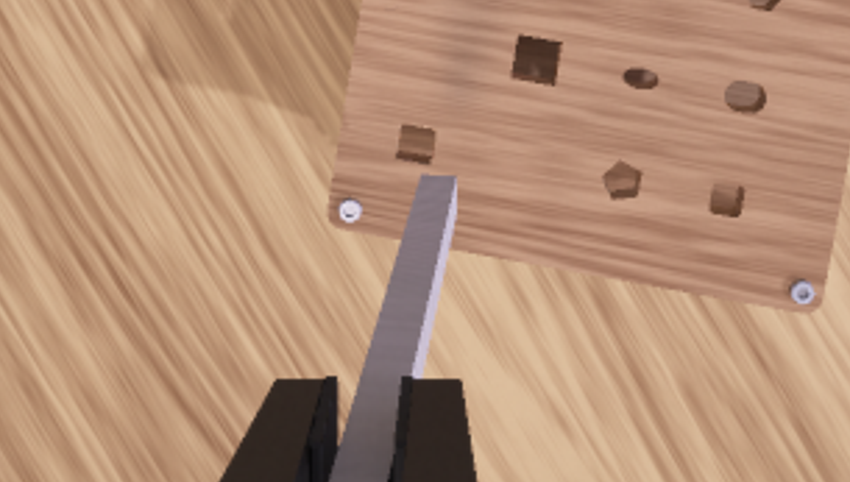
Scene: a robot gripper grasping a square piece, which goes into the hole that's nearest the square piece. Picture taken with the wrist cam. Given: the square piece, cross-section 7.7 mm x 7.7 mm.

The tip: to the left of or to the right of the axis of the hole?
right
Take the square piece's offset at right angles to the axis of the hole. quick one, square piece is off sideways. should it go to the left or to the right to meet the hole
to the left
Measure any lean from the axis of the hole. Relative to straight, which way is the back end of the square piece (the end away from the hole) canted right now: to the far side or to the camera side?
Far side
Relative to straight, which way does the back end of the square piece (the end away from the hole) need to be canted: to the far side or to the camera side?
Camera side
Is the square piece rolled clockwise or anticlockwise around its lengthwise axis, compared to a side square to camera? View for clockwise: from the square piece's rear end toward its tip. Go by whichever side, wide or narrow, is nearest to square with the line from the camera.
anticlockwise
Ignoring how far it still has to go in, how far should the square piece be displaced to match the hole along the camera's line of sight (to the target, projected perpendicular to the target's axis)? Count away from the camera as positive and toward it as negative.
-1.0 mm
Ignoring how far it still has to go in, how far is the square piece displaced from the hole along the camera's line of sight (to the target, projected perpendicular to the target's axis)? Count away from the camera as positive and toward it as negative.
+1.0 mm
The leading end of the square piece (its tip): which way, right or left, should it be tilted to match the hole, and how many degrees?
Left, 4°
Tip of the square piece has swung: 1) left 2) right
2
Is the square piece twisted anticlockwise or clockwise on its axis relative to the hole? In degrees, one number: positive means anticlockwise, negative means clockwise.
10
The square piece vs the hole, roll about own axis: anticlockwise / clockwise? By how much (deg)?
anticlockwise, 10 degrees
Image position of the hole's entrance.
[415, 144]
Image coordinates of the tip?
[439, 192]
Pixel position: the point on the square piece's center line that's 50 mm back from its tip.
[393, 370]
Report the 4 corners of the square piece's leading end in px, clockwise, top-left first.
[421, 174], [456, 176], [457, 209], [421, 207]
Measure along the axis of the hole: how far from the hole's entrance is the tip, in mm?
20.4 mm
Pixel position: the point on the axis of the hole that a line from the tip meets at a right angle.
[408, 182]
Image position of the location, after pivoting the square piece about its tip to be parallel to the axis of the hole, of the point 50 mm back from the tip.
[422, 335]
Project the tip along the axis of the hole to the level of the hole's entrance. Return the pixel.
[443, 153]
